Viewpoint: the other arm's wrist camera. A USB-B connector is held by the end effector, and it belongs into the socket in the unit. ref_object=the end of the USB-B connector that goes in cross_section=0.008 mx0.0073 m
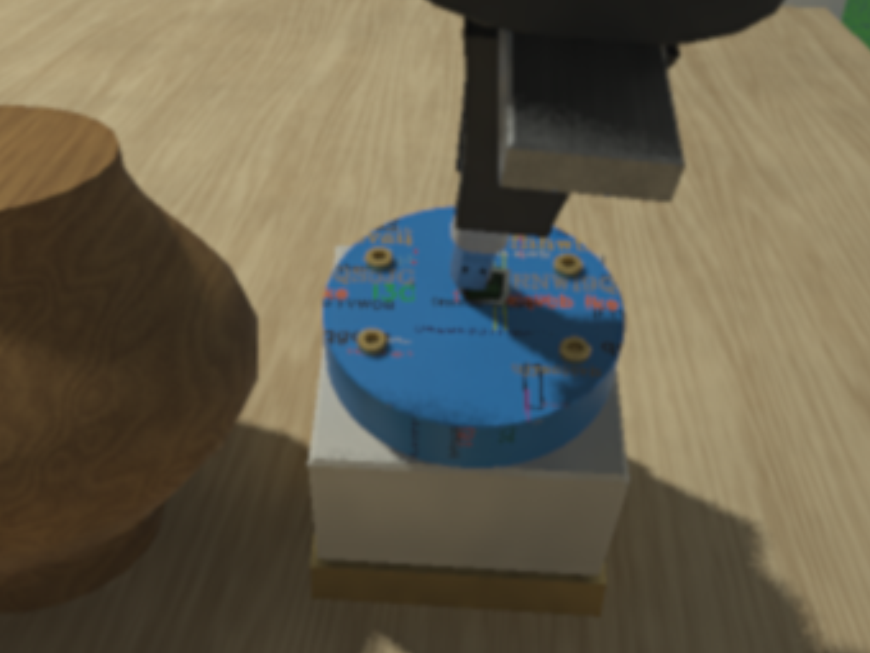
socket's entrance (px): (484, 285)
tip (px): (470, 275)
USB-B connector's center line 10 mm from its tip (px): (477, 241)
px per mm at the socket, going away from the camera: 3.6
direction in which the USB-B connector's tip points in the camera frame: [-0.05, 0.60, 0.80]
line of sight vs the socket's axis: 44°
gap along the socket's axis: 2.6 mm
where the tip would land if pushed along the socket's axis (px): (469, 284)
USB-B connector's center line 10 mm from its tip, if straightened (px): (473, 239)
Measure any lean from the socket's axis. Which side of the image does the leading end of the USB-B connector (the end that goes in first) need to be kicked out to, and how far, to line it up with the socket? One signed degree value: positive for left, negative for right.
-5°
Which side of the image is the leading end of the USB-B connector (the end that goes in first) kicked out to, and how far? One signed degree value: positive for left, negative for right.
5°
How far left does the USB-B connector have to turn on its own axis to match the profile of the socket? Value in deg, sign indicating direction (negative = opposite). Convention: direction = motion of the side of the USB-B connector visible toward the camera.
-1
